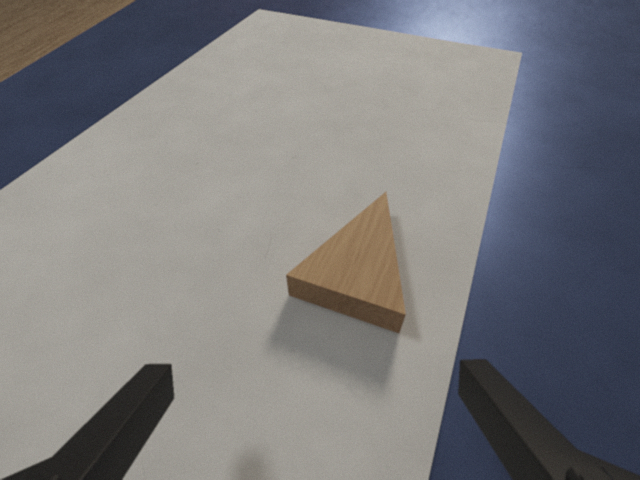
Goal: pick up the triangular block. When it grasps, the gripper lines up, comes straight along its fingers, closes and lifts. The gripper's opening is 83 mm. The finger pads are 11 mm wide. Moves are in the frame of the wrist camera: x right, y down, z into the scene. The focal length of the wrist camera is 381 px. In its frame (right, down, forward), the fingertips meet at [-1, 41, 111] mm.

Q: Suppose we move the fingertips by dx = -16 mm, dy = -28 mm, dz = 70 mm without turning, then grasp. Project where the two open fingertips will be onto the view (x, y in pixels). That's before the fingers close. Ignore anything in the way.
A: [195, 268] and [370, 265]

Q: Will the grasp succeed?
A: No.
